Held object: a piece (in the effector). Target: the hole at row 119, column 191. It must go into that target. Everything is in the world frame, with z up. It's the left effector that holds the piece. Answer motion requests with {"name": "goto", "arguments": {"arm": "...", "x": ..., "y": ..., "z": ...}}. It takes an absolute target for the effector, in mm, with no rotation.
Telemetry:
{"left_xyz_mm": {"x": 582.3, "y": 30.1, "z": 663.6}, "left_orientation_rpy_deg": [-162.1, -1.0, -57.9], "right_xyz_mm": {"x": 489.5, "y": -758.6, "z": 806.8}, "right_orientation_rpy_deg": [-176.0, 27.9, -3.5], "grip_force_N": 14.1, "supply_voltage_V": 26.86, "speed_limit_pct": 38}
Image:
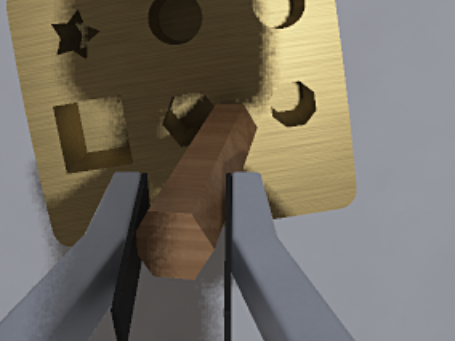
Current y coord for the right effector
-758.6 mm
